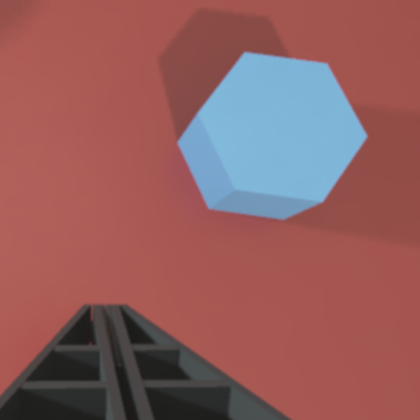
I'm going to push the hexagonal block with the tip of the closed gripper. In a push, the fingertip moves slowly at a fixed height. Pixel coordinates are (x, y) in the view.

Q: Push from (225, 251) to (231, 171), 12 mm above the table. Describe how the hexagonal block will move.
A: It slides, and turns clockwise by about 15° (seen from above).
